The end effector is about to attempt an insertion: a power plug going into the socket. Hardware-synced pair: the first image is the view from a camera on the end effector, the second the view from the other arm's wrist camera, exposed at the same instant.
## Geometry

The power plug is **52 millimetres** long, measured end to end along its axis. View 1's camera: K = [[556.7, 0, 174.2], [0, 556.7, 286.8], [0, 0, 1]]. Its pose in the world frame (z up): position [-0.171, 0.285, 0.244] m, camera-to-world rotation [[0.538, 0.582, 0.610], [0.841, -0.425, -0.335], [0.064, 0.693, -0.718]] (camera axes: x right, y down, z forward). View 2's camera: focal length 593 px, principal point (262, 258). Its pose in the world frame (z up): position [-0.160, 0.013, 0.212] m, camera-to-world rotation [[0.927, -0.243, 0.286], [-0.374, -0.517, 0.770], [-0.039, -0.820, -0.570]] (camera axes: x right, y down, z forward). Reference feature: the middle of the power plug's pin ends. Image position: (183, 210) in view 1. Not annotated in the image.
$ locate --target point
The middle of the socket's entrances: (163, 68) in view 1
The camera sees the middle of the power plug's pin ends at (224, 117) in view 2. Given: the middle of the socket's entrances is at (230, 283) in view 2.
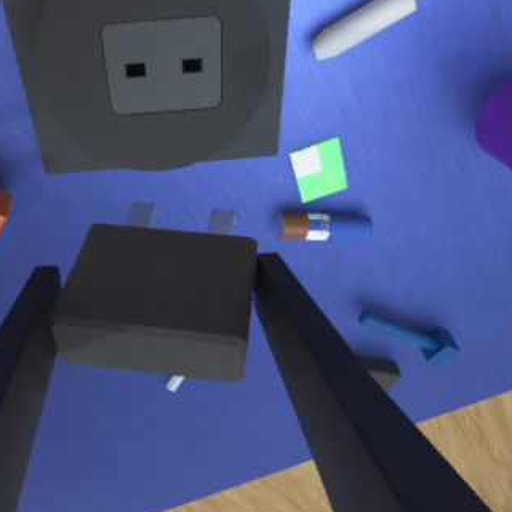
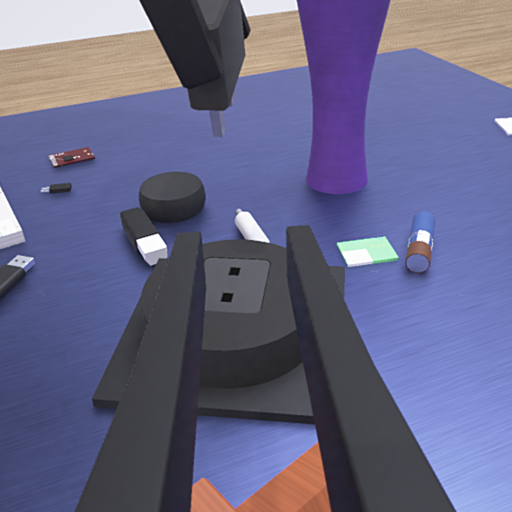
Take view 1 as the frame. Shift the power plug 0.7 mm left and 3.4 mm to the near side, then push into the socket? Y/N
No. Tilt the power plug's back end 13 degrees right, pivoting on its leading end. Then make that move, and slide it straight in.
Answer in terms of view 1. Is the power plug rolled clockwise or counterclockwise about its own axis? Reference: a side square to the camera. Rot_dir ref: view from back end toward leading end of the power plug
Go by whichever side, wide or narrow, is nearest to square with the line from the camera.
Counterclockwise
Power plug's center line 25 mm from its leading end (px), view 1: (167, 270)
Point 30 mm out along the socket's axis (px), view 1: (168, 103)
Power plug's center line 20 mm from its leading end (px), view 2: (218, 75)
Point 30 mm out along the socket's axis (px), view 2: (226, 233)
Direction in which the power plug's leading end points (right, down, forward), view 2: [0.07, 0.66, 0.74]
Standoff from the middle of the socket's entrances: 88.3 mm
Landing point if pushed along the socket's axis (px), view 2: (237, 282)
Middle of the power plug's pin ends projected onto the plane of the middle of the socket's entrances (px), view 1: (166, 76)
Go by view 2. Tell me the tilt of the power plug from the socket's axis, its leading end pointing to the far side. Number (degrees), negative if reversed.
13
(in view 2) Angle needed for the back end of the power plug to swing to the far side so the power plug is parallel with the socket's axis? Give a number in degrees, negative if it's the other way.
13
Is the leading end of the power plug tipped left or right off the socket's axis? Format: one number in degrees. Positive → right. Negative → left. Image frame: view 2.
3
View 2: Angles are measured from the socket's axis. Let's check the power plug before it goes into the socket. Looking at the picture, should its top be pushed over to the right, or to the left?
Right
